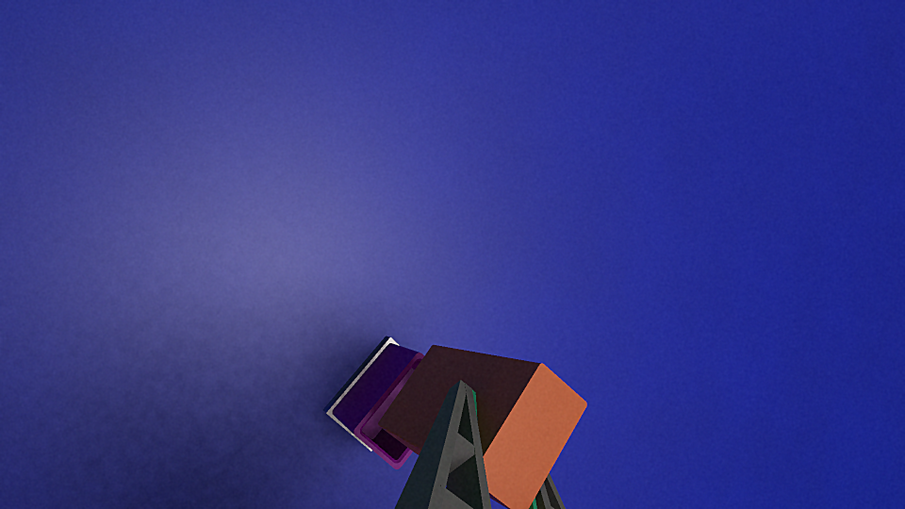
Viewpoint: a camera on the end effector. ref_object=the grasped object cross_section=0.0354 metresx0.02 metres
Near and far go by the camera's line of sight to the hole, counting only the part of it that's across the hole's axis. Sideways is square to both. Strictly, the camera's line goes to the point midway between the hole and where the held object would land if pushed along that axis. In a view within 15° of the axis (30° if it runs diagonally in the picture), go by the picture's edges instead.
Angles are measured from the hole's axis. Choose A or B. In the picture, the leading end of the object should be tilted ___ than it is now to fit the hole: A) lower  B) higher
B

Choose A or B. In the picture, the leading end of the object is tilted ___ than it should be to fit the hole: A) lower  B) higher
A

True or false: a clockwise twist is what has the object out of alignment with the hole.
False

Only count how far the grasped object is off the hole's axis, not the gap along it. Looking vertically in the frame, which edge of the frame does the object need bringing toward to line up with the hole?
The bottom edge

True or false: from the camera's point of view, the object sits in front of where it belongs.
True

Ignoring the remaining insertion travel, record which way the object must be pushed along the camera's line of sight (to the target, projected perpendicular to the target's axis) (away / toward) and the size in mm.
Away, 6 mm
